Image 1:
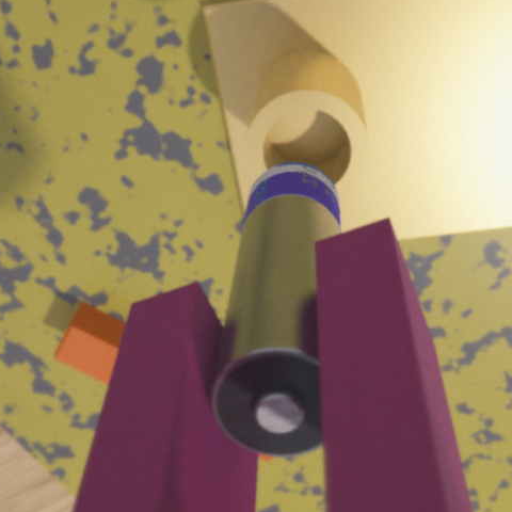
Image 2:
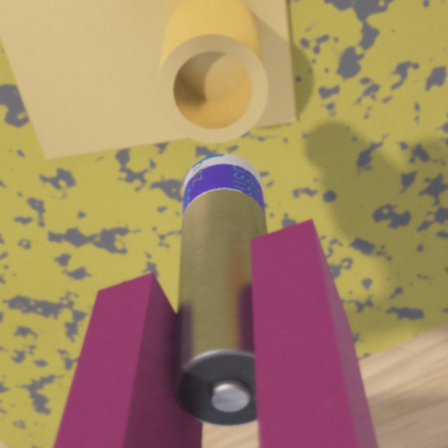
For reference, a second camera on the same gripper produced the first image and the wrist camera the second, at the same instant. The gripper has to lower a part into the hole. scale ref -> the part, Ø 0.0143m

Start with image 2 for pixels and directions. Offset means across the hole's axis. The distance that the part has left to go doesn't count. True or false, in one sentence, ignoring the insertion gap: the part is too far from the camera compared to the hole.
True, it is too far from the camera.

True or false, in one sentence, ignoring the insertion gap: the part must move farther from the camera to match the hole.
False, it must not move farther from the camera.

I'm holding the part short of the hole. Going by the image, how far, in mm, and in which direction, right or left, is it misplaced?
1.6 mm, right

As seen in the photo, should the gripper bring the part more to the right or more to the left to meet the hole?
It should bring it more to the left.

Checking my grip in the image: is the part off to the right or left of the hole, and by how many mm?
Right, 1.6 mm
